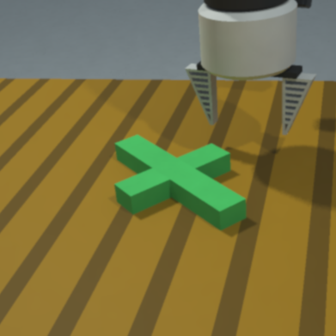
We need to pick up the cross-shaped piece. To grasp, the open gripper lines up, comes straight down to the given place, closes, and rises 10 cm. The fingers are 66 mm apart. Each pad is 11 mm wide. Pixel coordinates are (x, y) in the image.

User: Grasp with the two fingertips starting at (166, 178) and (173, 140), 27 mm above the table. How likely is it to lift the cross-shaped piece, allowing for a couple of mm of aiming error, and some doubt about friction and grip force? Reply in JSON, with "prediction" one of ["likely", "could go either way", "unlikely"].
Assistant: {"prediction": "unlikely"}
